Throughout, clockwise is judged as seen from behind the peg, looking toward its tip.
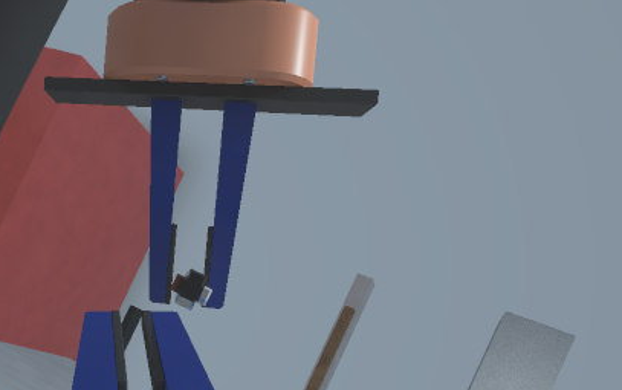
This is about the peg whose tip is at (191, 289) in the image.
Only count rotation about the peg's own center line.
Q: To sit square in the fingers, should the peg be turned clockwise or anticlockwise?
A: Clockwise
